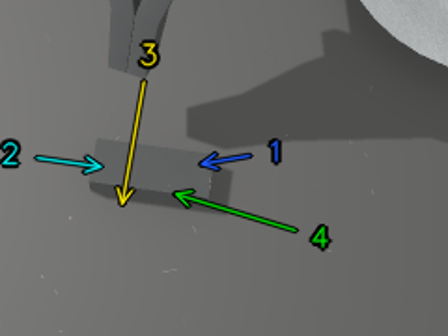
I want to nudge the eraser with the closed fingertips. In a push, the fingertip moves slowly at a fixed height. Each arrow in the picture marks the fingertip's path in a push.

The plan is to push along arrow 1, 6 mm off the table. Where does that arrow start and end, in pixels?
From (250, 155) to (202, 163)

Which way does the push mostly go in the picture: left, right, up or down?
left

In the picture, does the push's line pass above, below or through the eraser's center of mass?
Through it

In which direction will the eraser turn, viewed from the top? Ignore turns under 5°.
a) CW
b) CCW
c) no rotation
c
